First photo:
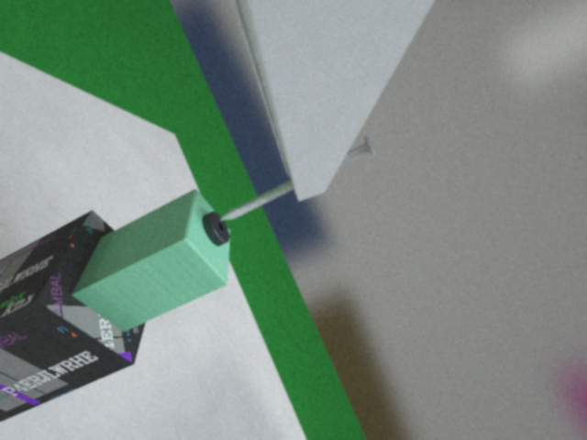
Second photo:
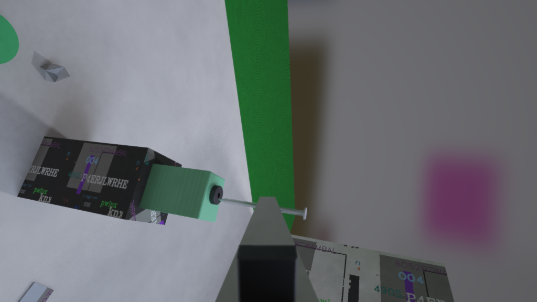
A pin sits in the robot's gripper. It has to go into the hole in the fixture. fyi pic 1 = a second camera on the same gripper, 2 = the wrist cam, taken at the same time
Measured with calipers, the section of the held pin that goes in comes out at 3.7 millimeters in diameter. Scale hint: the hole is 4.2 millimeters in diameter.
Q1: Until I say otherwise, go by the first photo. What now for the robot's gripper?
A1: Shift the pin 2 mm toward the bottom of the picture and 6 mm further from the camera. Then slide it straight in.
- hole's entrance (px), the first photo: (220, 226)
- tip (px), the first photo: (220, 220)
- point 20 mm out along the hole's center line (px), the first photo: (261, 206)
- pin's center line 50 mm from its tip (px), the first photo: (332, 164)
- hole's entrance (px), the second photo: (218, 195)
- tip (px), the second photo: (218, 199)
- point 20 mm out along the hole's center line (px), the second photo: (242, 199)
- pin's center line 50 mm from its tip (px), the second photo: (283, 210)
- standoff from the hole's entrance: 3 mm
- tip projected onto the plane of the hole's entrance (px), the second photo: (214, 198)
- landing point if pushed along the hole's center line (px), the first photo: (213, 223)
